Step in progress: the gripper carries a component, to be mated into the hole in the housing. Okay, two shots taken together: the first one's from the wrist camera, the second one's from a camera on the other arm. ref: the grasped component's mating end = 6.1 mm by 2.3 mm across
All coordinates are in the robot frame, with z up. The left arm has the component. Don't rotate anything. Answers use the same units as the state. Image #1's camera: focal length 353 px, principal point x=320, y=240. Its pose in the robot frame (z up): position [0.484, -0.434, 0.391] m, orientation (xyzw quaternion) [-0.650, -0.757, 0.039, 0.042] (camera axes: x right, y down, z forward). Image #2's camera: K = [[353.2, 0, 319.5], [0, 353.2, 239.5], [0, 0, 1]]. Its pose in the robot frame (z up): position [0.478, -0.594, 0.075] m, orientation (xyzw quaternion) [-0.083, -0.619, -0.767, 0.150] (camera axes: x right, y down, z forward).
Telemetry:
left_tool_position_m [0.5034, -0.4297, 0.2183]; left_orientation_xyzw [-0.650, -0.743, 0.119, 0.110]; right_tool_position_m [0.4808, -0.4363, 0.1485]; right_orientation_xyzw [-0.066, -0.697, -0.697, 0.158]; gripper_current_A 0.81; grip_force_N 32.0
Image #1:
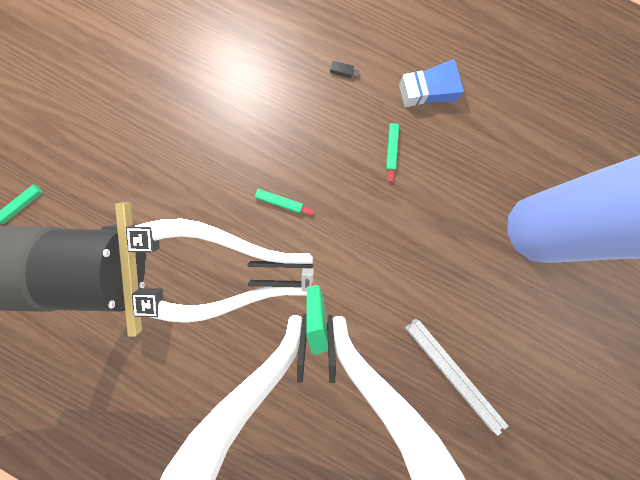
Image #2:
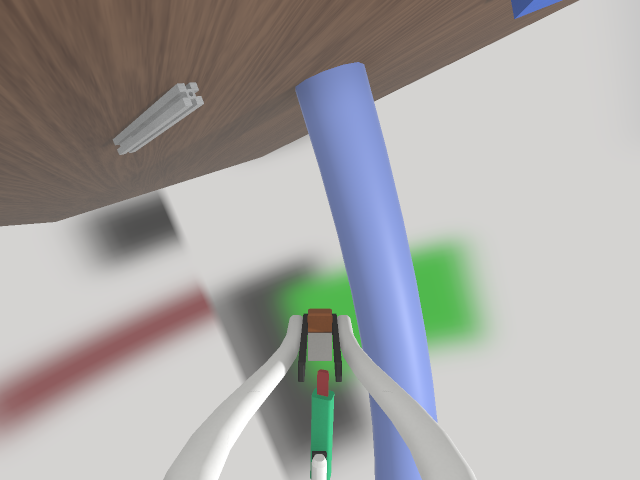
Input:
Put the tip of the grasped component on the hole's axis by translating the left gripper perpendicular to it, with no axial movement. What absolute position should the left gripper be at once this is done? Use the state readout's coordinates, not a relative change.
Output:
[0.5058, -0.4343, 0.2177]
